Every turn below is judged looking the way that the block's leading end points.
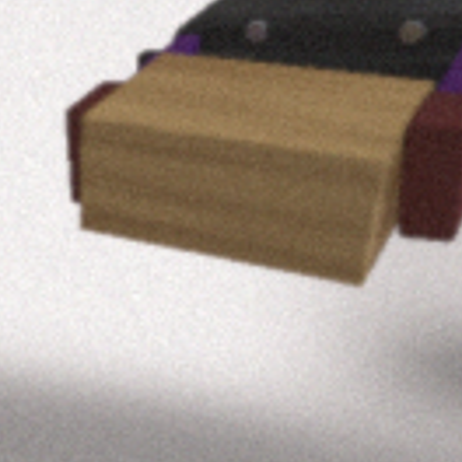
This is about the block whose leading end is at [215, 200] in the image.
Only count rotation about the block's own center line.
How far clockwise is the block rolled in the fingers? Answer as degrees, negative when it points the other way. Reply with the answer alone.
-5
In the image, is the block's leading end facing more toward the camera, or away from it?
toward
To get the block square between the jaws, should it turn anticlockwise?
no
